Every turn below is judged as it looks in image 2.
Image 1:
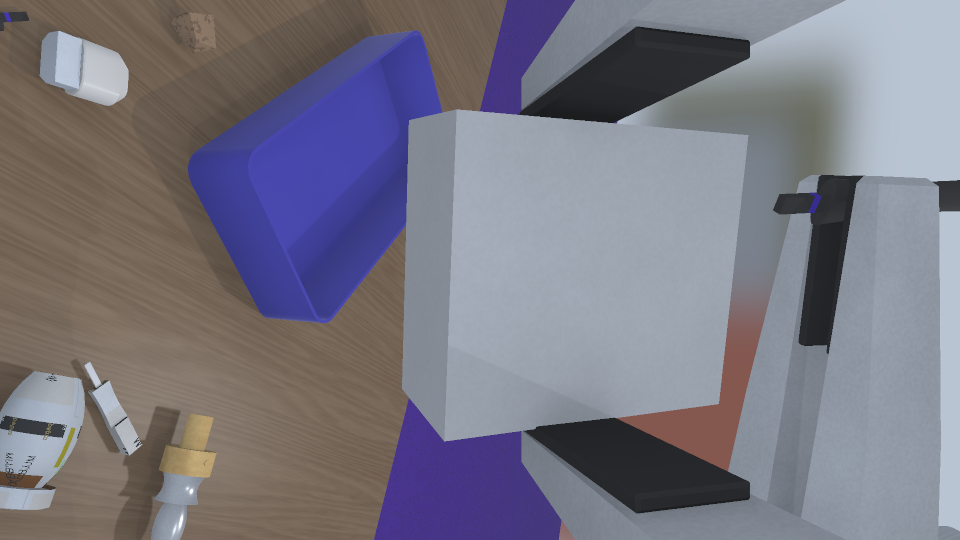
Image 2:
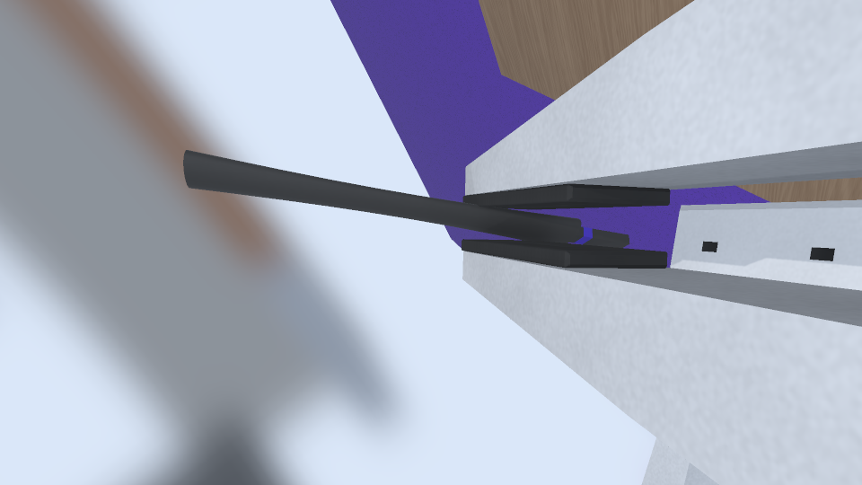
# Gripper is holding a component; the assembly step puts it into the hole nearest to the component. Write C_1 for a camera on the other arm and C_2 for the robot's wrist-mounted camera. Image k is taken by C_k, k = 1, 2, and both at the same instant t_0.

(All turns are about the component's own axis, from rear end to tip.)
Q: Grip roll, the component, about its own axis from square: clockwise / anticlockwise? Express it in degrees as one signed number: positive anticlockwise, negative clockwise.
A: +22
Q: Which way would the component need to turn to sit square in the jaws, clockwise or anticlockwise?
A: Clockwise
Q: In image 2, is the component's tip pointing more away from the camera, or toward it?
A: Away
